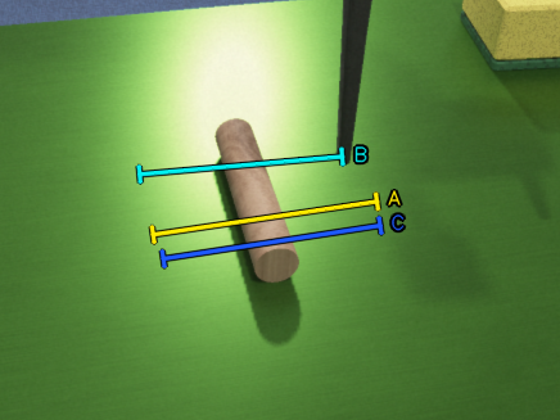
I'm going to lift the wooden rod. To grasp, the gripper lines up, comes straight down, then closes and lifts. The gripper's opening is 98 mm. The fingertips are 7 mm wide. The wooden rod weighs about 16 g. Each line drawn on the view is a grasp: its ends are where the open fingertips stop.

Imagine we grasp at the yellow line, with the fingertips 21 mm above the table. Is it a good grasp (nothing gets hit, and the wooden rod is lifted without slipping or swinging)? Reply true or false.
false
